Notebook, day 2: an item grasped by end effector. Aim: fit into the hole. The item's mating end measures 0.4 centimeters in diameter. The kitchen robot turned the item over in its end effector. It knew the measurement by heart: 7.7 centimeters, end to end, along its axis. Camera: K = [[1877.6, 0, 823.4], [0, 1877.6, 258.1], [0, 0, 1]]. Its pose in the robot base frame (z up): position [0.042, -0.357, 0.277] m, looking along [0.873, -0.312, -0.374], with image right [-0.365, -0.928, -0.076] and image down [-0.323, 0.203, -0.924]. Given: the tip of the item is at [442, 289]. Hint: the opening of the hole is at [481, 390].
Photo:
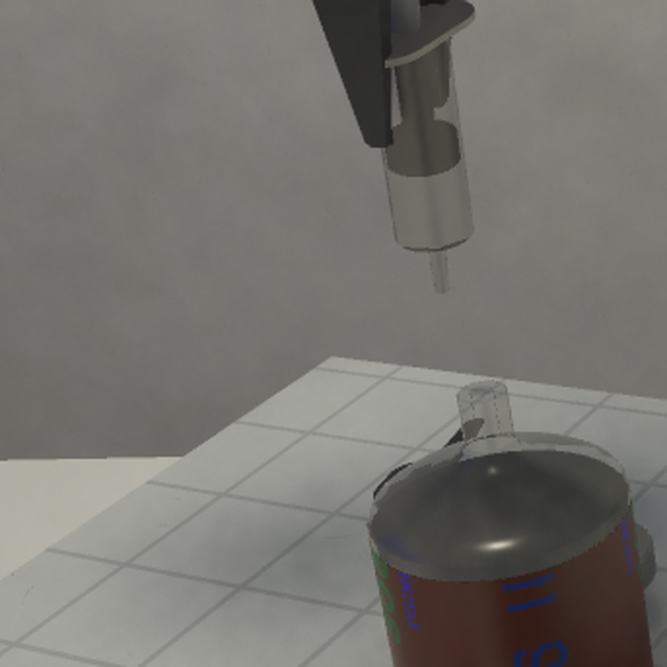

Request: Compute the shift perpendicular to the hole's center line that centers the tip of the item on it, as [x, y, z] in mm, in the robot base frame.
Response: [-2.5, -4.6, 0.0]
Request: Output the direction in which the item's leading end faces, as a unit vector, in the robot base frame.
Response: [0.15, 0.00, -0.99]
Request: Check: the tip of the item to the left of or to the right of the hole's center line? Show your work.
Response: Leading end at [442, 289], hole at [481, 390]
Gap along the axis ≈ 24.8 mm
Pushed straight in, it lands at [459, 391]
Its miss has a component of 22.2 px to the left
Scale that way ≈ 4.53 px/mm
Offset = 22.2 / 4.53 = 4.9 mm
Answer: left
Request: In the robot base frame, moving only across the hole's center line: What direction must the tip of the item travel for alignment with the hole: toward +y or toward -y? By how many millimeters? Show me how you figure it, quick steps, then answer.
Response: Move to the right ≈ 4.9 mm, along [-0.13, -0.99, 0.00]
Move further from the camera ≈ -1.9 mm, along [0.99, -0.13, 0.00]
y: 4.9 × -0.99 + -1.9 × -0.13 = -4.6 mm
Answer: 4.6 mm -y
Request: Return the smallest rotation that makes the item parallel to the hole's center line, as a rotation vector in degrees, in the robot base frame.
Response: [0, 9, 0]
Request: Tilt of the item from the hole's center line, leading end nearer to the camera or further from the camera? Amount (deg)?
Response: 9 deg further
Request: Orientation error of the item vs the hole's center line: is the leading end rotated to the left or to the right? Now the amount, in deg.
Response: 1 deg left
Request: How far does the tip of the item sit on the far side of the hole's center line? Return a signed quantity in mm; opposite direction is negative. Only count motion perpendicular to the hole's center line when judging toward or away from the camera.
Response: 1.9
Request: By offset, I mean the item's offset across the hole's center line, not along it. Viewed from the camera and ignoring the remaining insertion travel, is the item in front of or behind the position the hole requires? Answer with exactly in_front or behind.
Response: behind
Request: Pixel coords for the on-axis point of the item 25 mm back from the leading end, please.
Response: [428, 189]
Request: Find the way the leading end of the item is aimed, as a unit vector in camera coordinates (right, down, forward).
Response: [0.02, 0.86, 0.50]
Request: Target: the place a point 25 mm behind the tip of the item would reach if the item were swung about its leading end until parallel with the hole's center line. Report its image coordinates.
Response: [424, 183]
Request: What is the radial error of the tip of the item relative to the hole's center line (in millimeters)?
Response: 5.3
